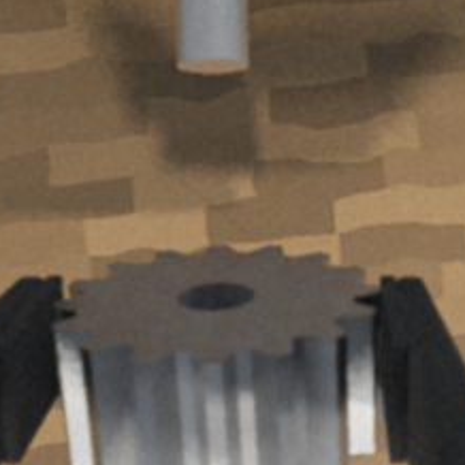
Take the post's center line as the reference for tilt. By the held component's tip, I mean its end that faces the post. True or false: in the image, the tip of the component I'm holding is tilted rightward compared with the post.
False
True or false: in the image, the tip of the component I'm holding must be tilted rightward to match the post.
True
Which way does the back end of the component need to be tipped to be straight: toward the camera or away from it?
The back end needs to be tipped toward the camera.
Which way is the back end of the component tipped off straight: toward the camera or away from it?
The back end is tipped away from the camera.
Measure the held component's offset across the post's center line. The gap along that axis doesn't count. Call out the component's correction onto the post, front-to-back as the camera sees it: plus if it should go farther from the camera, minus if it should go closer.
+9 mm
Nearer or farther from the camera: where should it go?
farther
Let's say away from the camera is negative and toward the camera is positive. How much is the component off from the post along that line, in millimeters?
+9 mm
